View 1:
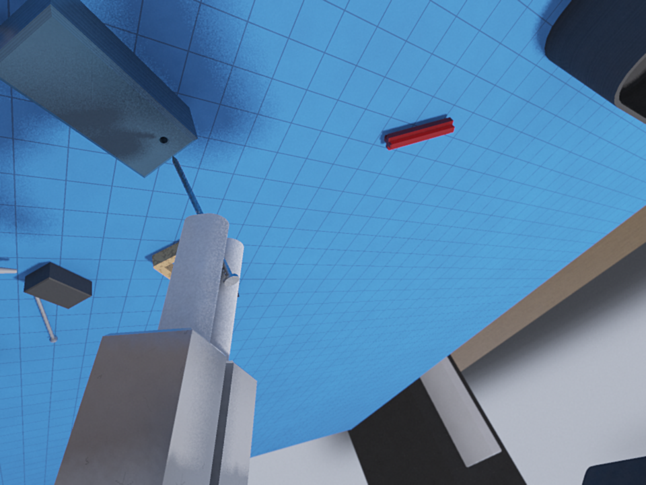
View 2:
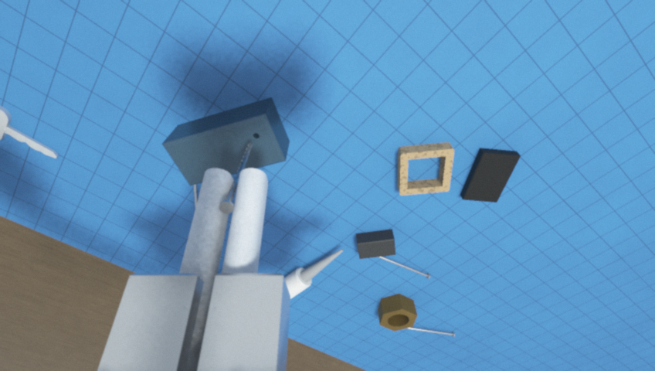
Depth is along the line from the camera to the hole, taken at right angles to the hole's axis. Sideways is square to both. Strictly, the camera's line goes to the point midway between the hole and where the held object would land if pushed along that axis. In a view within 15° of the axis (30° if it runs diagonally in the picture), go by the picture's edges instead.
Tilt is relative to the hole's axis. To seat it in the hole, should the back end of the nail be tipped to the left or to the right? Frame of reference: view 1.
left

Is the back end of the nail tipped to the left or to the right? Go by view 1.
right

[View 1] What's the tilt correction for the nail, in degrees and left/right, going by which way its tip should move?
9° right

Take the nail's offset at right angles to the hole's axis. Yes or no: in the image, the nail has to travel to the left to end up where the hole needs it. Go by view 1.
Yes

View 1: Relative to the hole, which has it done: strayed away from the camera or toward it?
toward

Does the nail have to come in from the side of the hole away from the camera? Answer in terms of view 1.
No
